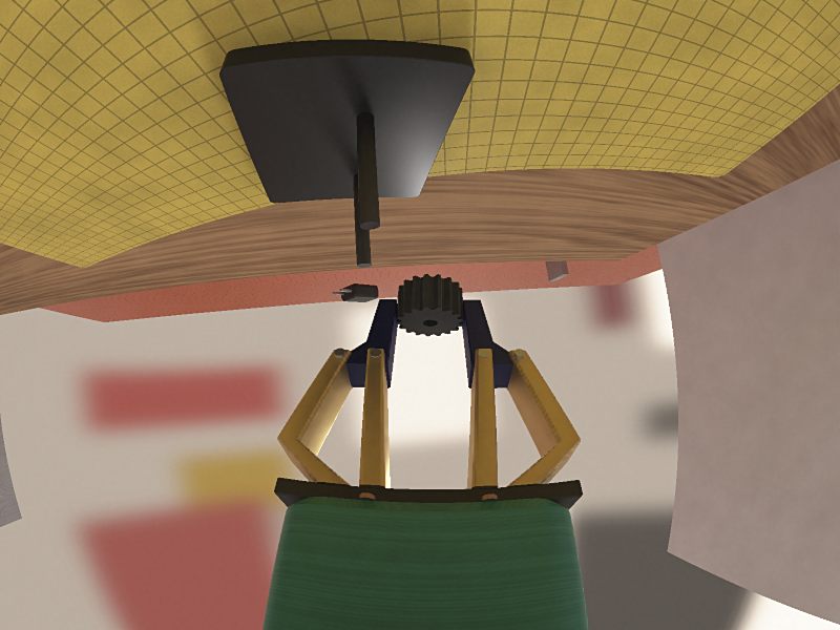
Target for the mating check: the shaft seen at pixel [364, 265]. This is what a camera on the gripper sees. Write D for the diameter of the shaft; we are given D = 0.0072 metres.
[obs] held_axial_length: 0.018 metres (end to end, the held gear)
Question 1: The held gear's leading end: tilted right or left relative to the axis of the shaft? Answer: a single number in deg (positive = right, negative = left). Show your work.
Leading end at (430, 291)
10 mm back along its center line: (430, 308)
If it were straight, that would be at (432, 310)
The difference has a component of 2.4 px left
At about 1.95 px/mm, that's 2.4 / 1.95 = 1.2 mm
Its rear end leans asin(1.2 / 10) = 7° that way, so its leading end points right
Final answer: 7
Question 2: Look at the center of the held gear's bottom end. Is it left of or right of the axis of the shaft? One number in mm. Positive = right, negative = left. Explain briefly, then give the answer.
Leading end at (430, 291), shaft at (364, 265)
Gap along the axis ≈ 13.4 mm
Pushed straight on, it lands at (427, 266)
Its miss has a component of 63.0 px right
Scale that way ≈ 1.97 px/mm
Offset = 63.0 / 1.97 = 32.0 mm
Final answer: 32.0
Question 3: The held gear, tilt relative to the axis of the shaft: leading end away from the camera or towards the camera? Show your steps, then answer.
If it were straight, the held gear would be seen about 79° from end-on
It's seen about 59° from end-on
Its rear end leans 79 - 59 = 20° towards the camera, so its leading end points away from the camera
Final answer: away
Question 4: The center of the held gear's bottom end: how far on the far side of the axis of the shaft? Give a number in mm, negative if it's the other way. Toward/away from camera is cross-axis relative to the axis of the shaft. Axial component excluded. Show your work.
Leading end at (430, 291), shaft at (364, 265)
Gap along the axis ≈ 13.4 mm
Pushed straight on, it lands at (427, 266)
Its miss has a component of 7.1 px away from the camera
Scale that way ≈ 0.54 px/mm
Offset = 7.1 / 0.54 = 13.1 mm
Final answer: 13.1
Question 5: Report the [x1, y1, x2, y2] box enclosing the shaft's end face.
[356, 263, 371, 267]
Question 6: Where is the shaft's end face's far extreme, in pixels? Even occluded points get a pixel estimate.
(365, 267)
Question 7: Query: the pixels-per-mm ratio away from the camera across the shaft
0.6
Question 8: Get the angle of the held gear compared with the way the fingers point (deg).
26
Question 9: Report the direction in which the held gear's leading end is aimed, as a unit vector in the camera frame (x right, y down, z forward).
[0.02, -0.89, 0.45]
